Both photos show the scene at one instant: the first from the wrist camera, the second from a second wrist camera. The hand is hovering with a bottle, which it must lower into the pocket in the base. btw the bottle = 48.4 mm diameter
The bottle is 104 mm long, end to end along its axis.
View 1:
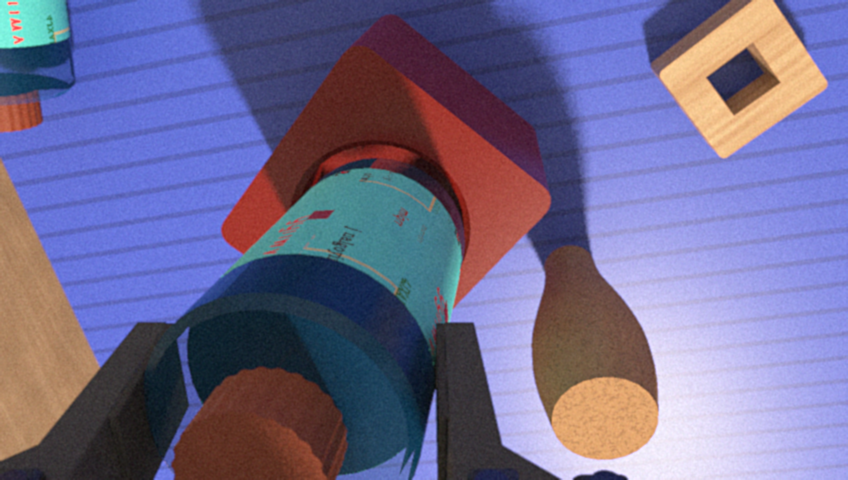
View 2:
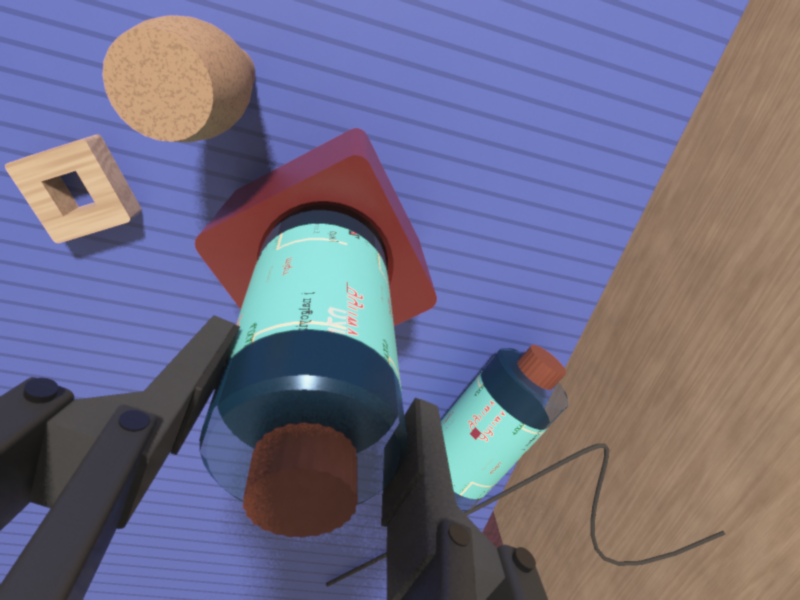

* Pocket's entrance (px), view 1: (379, 228)
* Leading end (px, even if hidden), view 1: (382, 237)
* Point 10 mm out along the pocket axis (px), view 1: (374, 243)
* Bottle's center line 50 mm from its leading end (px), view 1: (339, 315)
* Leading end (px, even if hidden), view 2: (323, 266)
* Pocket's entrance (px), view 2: (326, 267)
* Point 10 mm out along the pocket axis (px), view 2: (324, 277)
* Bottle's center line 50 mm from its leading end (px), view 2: (316, 346)
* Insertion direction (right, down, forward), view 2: [-0.08, -0.46, 0.88]
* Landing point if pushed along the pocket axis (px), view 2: (324, 262)
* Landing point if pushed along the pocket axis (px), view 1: (383, 232)
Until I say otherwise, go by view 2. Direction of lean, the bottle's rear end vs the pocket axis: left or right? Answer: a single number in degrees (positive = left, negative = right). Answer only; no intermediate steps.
-2
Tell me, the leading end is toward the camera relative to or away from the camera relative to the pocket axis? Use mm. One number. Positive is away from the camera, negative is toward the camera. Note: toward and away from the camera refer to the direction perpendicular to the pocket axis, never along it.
-1.7
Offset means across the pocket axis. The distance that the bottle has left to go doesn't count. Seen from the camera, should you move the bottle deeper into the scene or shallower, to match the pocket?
Deeper
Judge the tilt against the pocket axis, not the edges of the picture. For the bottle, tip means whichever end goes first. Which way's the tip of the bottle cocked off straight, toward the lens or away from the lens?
Toward
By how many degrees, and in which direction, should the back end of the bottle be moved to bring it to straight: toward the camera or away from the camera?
5°, toward the camera
